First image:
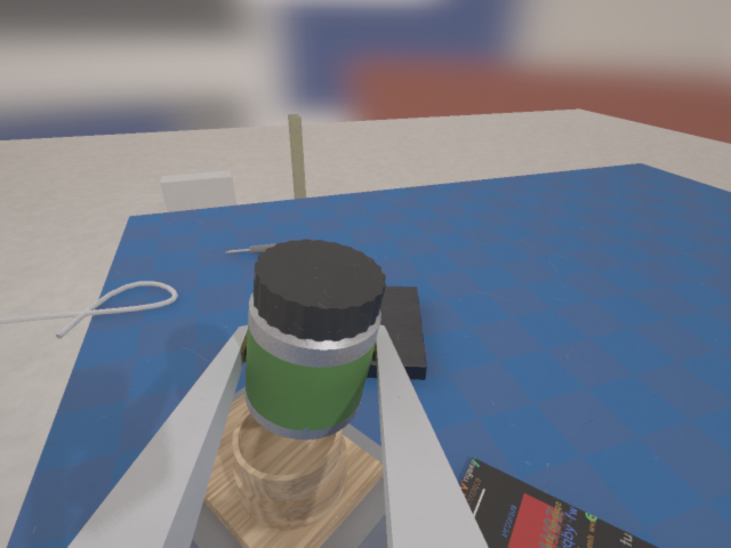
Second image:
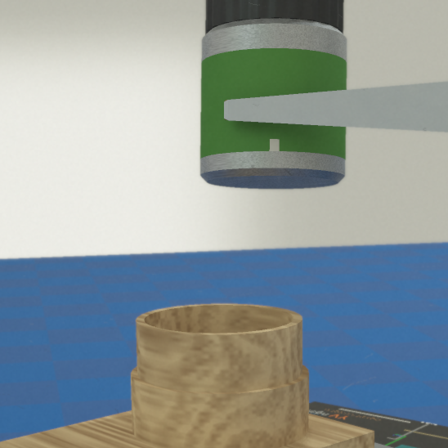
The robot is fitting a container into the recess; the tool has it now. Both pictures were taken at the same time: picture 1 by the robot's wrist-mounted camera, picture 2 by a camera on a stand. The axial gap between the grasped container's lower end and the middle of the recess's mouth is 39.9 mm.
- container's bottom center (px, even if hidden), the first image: (303, 394)
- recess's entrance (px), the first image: (288, 430)
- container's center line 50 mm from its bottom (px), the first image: (319, 287)
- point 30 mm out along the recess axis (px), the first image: (282, 383)
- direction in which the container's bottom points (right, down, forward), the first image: [-0.18, 0.85, 0.50]
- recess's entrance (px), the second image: (219, 318)
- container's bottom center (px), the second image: (272, 182)
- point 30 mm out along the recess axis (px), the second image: (217, 219)
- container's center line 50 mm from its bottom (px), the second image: (274, 18)
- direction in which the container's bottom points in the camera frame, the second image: [-0.01, 1.00, 0.02]
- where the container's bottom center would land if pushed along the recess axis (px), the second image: (272, 311)
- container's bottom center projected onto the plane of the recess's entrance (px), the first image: (309, 459)

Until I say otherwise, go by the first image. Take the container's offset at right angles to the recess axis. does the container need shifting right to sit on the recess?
no

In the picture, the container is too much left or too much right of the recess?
Too much right

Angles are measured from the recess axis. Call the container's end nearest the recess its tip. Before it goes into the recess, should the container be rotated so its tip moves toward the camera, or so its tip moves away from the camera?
It should be rotated so its tip moves toward the camera.

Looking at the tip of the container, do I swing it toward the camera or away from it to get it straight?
Toward

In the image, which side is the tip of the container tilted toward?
Left

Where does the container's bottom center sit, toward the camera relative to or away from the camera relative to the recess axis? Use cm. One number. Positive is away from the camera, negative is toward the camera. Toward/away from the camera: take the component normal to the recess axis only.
-1.75

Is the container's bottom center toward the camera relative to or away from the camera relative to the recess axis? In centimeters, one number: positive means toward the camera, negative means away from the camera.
1.75
